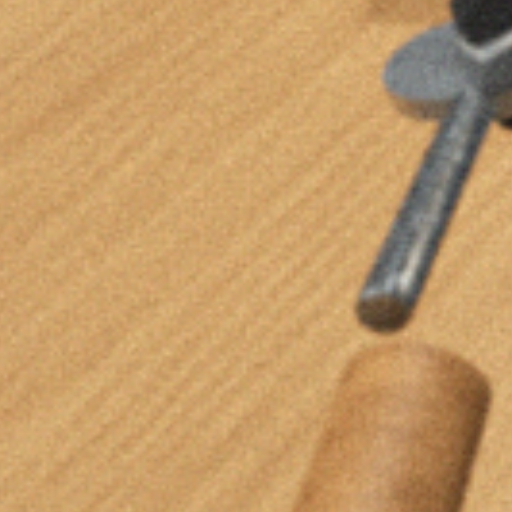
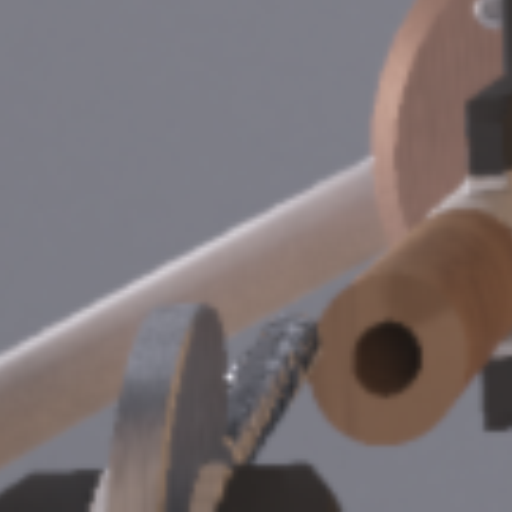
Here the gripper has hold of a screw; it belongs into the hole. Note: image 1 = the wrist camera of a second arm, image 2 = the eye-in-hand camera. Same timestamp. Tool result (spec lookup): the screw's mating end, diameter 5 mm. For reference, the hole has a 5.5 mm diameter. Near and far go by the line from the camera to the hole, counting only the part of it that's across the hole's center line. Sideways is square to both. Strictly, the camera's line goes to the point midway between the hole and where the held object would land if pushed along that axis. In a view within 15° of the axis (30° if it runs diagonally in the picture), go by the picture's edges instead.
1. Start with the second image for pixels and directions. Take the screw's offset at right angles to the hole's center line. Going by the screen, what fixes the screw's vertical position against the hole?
Bring it lower
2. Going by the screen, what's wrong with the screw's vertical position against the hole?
It's high
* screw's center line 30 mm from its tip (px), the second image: (196, 475)
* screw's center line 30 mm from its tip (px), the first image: (474, 103)
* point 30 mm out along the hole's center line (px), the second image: (244, 509)
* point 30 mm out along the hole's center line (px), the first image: (501, 132)
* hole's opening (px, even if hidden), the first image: (417, 388)
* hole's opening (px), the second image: (387, 358)
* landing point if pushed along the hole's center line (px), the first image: (371, 340)
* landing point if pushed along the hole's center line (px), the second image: (303, 335)
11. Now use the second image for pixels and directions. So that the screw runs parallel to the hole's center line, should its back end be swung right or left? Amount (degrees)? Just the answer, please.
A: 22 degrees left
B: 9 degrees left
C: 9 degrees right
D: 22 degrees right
B
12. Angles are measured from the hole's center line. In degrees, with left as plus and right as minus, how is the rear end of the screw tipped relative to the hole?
-9°
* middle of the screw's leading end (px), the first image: (381, 314)
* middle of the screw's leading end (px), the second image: (291, 345)
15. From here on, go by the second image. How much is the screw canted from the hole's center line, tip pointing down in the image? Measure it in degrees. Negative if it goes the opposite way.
2
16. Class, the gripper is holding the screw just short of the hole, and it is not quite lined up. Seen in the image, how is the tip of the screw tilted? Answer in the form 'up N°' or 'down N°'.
down 2°
